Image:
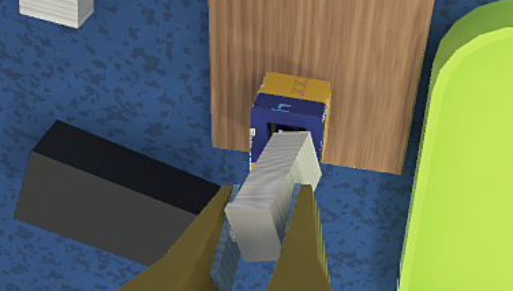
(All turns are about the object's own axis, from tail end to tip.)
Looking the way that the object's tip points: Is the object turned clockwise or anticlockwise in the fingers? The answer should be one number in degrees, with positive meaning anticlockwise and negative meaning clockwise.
+5
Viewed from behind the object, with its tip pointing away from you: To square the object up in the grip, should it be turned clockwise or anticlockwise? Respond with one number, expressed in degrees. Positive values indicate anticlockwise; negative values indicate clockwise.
-5
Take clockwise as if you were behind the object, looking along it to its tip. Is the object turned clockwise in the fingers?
No
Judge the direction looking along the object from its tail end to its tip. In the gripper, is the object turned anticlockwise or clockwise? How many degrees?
Anticlockwise, 5°
